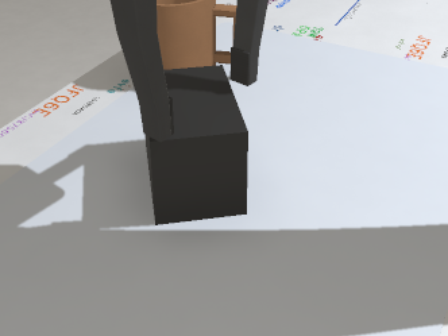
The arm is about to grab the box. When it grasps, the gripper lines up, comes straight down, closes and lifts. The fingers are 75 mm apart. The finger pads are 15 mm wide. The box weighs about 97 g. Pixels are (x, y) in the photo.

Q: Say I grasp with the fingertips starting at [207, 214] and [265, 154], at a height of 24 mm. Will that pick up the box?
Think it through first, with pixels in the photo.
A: Way in: clear.
The fingers overlap it by 43 mm from their tips.
They meet a corner or a slope.
That's too steep for friction to hold.
Answer: No.
